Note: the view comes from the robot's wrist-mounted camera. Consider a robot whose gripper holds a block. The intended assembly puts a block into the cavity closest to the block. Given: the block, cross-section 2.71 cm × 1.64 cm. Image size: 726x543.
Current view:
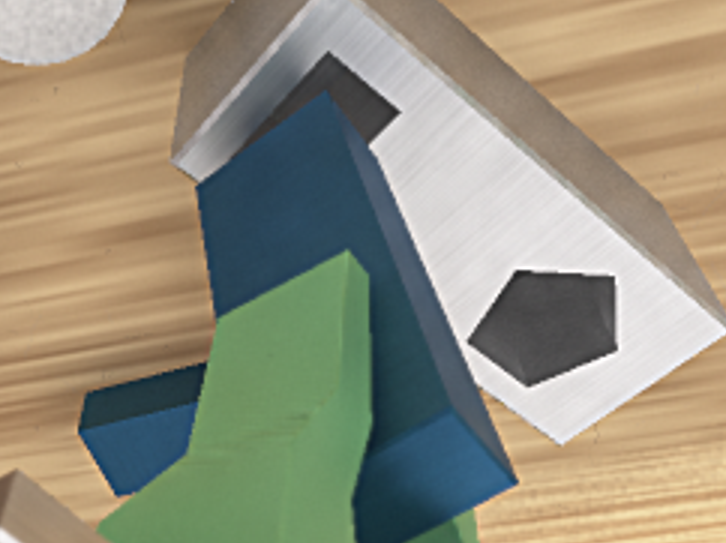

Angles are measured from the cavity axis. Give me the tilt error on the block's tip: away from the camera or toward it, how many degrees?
Toward the camera, 2°
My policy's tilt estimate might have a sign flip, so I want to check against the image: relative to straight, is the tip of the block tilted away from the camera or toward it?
The tip is tilted toward the camera.
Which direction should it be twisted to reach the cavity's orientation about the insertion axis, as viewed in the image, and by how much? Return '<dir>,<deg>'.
counterclockwise,14
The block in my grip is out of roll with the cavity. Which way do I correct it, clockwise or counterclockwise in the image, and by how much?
Counterclockwise, by 14°.
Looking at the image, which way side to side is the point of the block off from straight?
Left
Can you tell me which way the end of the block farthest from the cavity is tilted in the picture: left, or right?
Right
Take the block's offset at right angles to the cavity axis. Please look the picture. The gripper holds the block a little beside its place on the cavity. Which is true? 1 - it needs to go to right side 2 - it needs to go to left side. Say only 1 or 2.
1
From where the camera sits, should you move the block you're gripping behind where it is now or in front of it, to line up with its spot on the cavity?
In front
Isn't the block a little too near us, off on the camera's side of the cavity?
No
